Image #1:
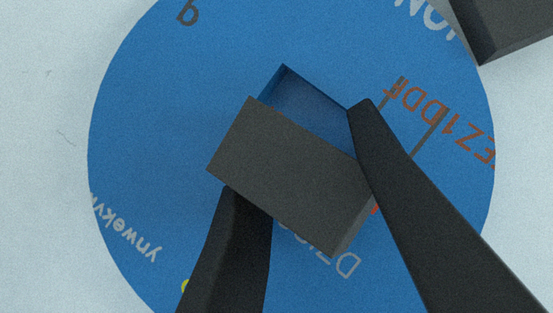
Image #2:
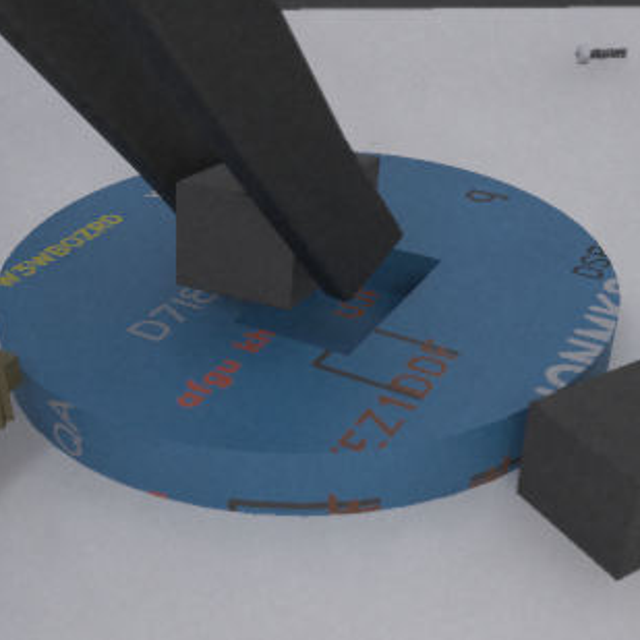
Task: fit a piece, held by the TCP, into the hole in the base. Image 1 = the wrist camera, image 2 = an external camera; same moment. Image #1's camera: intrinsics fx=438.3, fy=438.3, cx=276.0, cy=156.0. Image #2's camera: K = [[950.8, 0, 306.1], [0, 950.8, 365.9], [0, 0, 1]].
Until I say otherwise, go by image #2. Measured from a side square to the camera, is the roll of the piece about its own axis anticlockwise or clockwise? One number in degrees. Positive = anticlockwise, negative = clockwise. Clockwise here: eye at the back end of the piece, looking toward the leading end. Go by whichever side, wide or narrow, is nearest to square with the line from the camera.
-25
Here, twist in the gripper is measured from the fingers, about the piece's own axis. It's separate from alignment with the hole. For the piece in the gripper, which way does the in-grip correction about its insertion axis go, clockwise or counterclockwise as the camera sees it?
clockwise
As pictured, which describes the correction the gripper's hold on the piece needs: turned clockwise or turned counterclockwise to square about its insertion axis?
It needs to be turned clockwise.
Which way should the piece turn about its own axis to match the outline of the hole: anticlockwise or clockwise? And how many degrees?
6 deg clockwise
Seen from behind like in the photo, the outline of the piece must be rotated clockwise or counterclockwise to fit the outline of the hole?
clockwise
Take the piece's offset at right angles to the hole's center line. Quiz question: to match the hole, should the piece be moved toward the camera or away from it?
Away from it
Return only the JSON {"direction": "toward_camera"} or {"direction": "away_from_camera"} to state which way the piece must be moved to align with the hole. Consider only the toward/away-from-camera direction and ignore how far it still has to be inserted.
{"direction": "away_from_camera"}
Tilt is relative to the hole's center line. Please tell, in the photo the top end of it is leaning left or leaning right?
right
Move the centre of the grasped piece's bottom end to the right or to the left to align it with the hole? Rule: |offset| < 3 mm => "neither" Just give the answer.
right
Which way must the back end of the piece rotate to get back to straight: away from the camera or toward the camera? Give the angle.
Toward the camera, 8°
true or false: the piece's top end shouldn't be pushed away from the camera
true
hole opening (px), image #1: [312, 135]
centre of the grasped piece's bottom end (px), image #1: [308, 177]
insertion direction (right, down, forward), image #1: [0.21, 0.02, 0.98]
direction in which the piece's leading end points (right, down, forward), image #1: [0.33, 0.10, 0.94]
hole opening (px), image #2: [342, 289]
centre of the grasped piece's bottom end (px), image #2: [280, 265]
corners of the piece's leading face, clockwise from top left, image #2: [176, 285], [273, 229], [371, 248], [290, 311]
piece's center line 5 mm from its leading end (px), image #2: [281, 243]
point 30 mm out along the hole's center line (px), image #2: [344, 158]
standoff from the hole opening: 6.4 mm
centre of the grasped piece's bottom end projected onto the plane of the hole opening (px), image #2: [281, 292]
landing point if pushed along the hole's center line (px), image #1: [310, 176]
